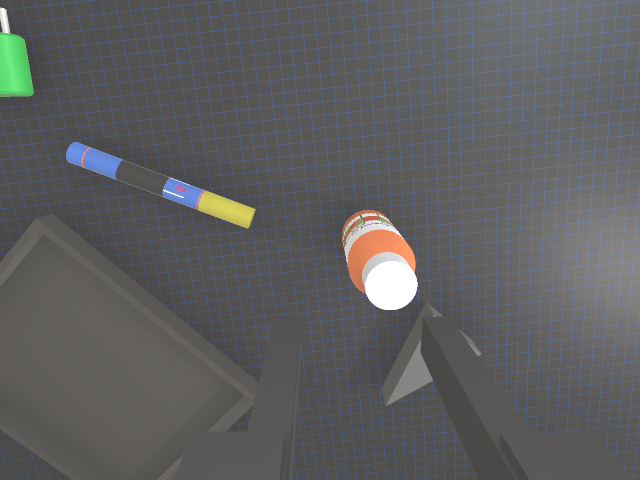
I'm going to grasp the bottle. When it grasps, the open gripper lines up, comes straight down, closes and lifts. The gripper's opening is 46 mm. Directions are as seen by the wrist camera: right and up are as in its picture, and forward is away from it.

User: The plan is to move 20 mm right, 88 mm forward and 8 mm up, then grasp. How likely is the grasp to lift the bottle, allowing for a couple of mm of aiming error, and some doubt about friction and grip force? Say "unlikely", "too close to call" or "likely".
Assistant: too close to call
